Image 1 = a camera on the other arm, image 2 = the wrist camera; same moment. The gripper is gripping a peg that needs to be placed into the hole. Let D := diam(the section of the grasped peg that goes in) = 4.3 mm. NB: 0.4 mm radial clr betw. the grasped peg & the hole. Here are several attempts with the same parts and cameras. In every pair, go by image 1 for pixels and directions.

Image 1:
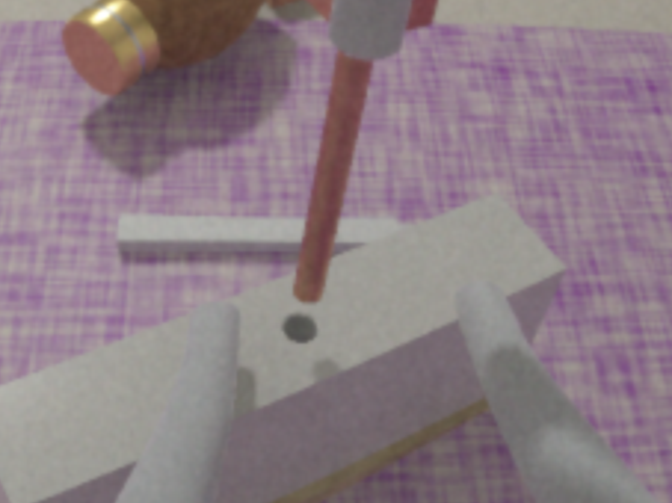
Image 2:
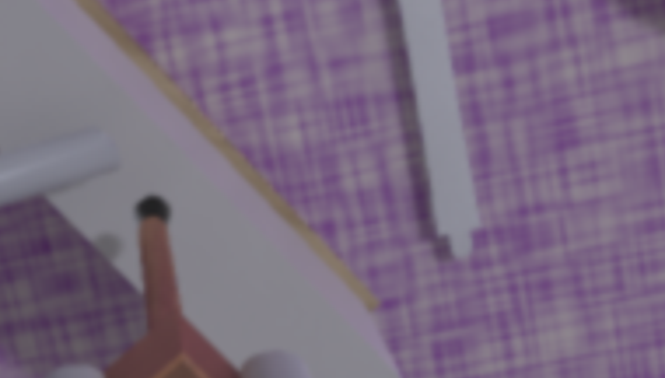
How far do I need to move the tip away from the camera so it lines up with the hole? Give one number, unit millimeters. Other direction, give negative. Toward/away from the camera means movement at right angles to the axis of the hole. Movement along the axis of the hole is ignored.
0.2
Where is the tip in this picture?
(307, 291)
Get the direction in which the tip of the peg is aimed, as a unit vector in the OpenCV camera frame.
[-0.09, 0.67, 0.74]

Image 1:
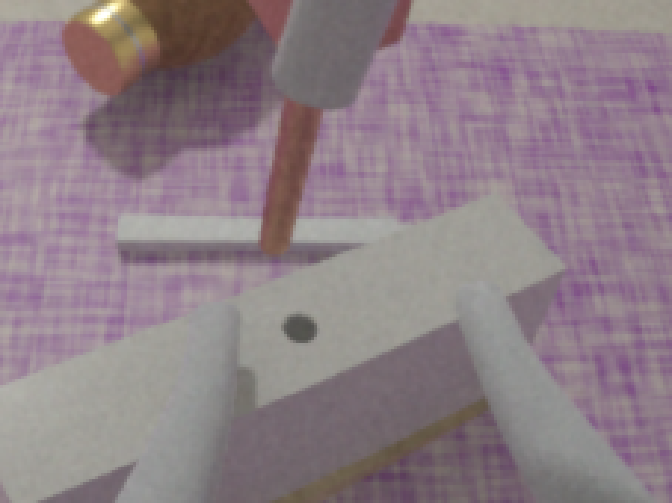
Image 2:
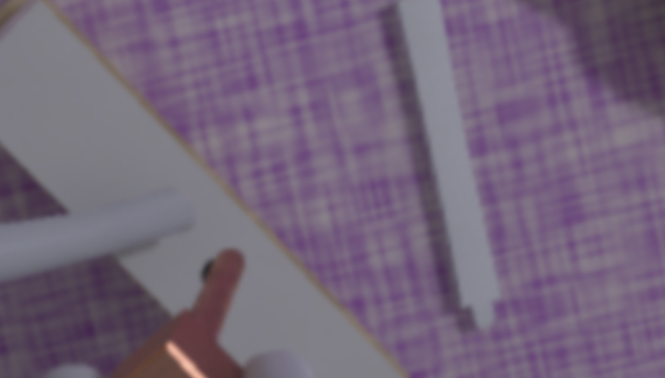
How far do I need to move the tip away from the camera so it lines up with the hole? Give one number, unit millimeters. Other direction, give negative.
1.2
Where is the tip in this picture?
(274, 241)
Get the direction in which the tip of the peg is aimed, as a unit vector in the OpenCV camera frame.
[-0.07, 0.43, 0.90]
